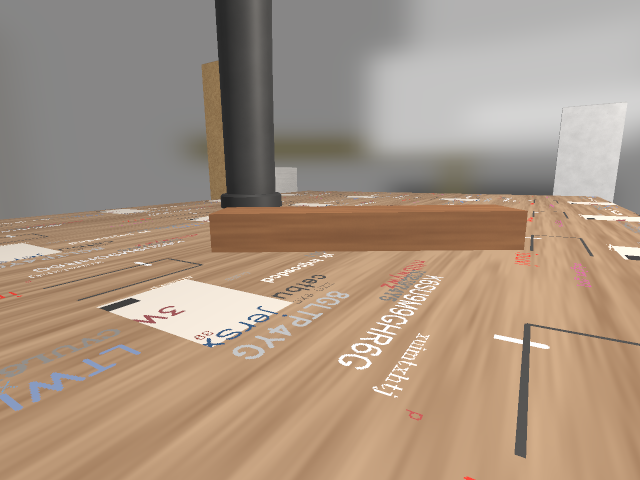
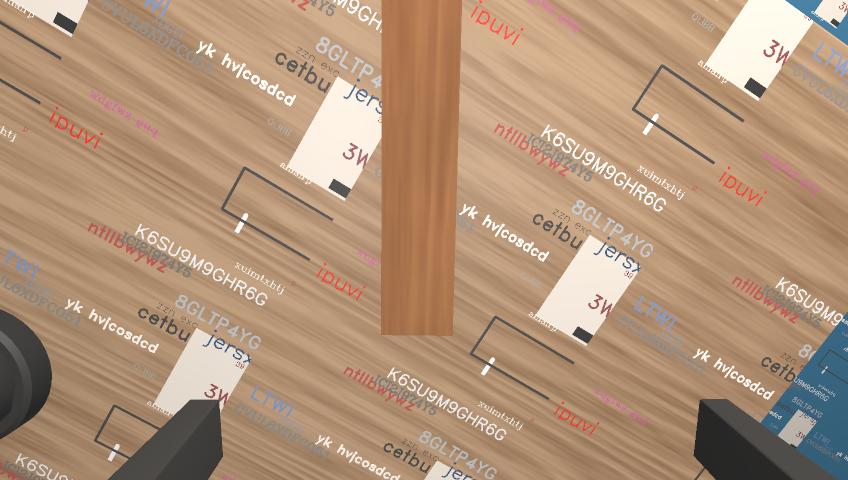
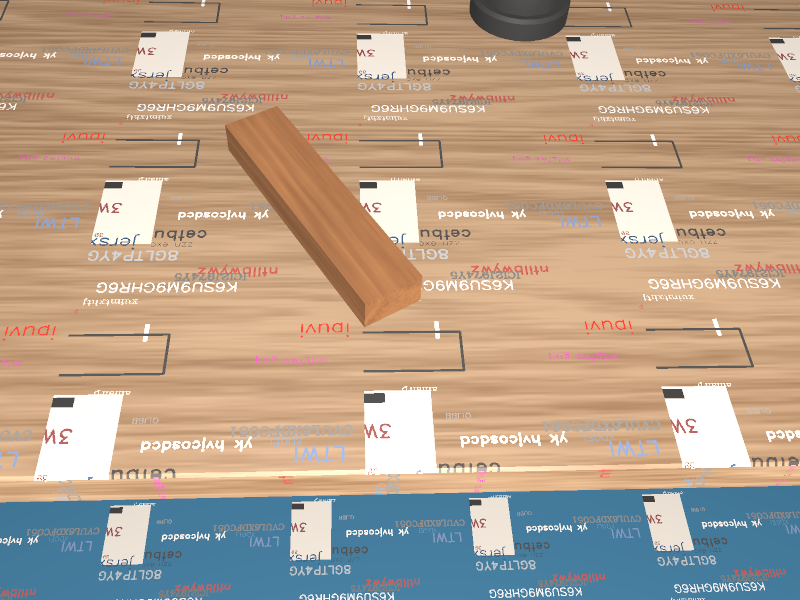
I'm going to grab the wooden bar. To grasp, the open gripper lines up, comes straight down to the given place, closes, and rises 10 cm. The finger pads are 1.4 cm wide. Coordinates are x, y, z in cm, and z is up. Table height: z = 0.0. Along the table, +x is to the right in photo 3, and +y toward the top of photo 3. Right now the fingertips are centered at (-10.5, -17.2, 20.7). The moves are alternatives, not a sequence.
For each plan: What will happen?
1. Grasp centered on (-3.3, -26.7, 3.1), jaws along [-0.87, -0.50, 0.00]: The fingers miss it, and close on air.
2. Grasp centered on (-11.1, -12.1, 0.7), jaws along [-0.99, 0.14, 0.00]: It slips out as the fingers close.
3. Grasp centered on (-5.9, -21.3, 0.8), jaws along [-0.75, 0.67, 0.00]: A finger hits the wooden bar on the way in.
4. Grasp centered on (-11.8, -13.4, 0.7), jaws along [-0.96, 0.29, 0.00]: It slips out as the fingers close.
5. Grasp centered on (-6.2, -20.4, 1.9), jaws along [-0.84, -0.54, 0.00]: It's held firmly, and lifts cleanly.
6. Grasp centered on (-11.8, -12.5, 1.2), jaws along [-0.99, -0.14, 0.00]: A finger catches its edge, and pushes it aside.
